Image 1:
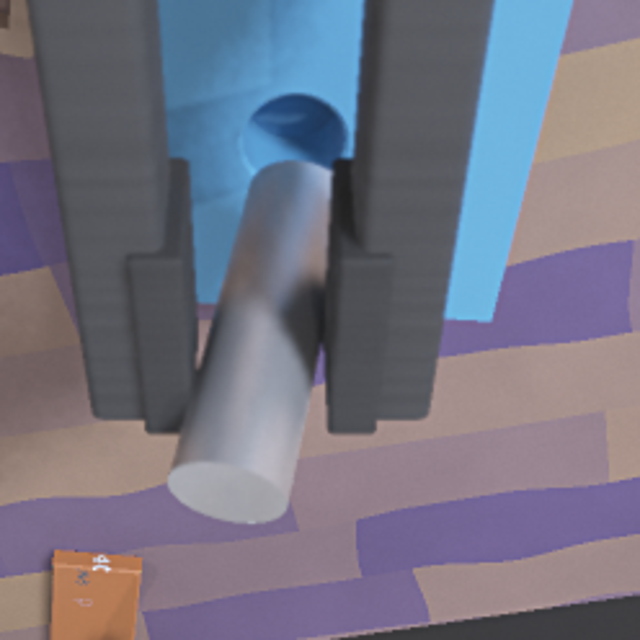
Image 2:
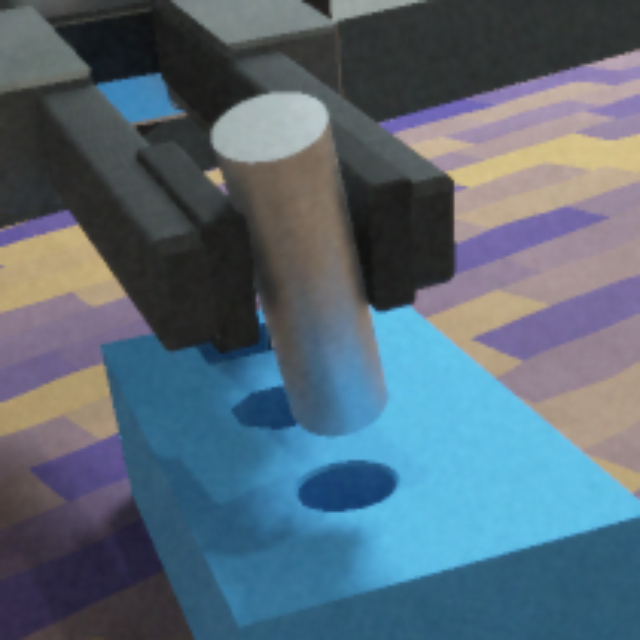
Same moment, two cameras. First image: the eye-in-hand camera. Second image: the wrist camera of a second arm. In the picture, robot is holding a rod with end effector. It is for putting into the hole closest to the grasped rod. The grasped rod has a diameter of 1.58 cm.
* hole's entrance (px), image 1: (294, 143)
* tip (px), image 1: (300, 197)
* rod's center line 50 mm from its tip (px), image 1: (230, 482)
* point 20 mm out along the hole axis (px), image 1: (297, 209)
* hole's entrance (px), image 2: (346, 485)
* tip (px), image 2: (339, 401)
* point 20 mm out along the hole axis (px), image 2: (331, 375)
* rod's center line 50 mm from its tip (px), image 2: (272, 137)
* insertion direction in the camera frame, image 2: [0.10, 0.87, 0.48]
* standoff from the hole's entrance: 15.5 mm
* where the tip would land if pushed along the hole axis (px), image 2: (350, 485)
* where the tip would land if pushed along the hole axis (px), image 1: (297, 147)
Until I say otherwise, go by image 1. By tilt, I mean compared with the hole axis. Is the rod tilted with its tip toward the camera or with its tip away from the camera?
It's tilted 16° with its tip toward the camera.
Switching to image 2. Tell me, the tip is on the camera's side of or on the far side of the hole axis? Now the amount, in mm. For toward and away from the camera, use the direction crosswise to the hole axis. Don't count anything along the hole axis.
camera's side, 0.4 mm
